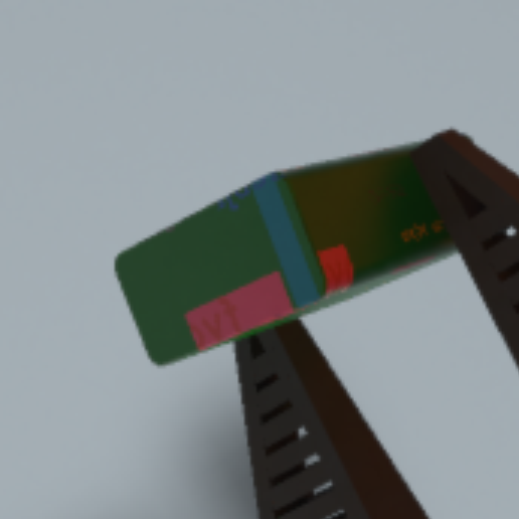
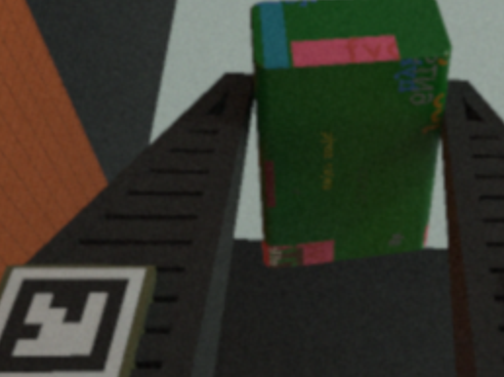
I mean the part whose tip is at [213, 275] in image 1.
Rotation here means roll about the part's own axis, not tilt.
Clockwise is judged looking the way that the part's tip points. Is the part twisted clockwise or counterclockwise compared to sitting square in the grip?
Counterclockwise
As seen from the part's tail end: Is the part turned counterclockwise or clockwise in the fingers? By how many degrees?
Counterclockwise, 9°
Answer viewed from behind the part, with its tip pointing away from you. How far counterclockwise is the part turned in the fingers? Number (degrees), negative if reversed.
9
